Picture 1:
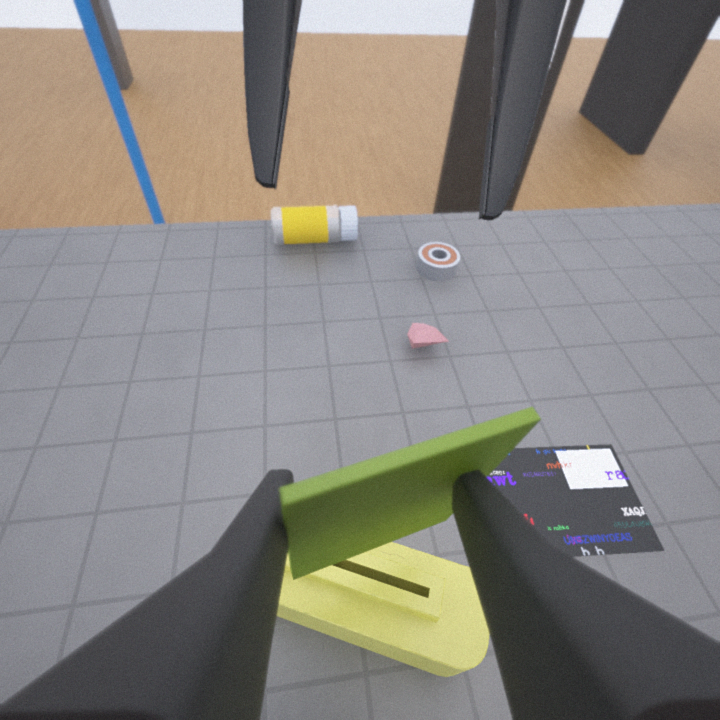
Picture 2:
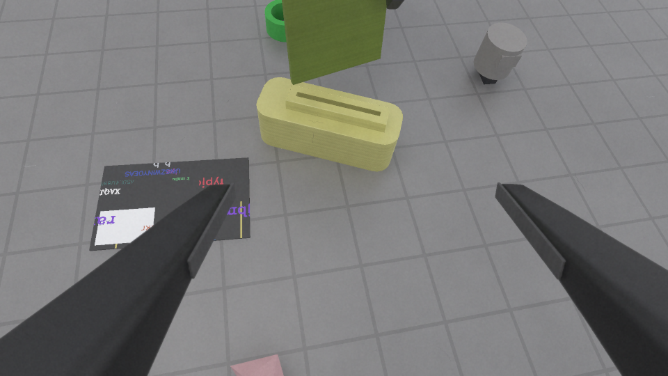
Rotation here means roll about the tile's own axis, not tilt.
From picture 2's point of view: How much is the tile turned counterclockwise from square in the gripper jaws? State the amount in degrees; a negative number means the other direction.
20

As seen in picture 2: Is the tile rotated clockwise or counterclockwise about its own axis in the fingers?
Counterclockwise

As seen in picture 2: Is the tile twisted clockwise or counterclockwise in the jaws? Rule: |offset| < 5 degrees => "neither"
Counterclockwise
